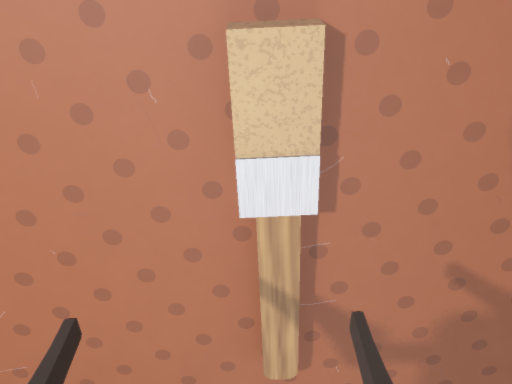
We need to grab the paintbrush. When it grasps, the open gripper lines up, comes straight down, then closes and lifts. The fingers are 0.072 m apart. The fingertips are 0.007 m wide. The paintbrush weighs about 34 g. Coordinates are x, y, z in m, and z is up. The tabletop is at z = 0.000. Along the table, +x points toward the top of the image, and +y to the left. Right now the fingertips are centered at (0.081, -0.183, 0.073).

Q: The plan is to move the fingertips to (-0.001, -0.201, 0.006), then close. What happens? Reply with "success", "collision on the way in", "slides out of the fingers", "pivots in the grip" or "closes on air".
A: success

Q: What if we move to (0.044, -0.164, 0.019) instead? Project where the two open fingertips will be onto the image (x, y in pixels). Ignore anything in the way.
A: (95, 283) and (267, 279)

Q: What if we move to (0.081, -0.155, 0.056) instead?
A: (5, 282) and (248, 277)

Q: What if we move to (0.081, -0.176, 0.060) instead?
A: (71, 290) and (318, 284)

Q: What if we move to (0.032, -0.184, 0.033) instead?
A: (142, 330) and (319, 325)
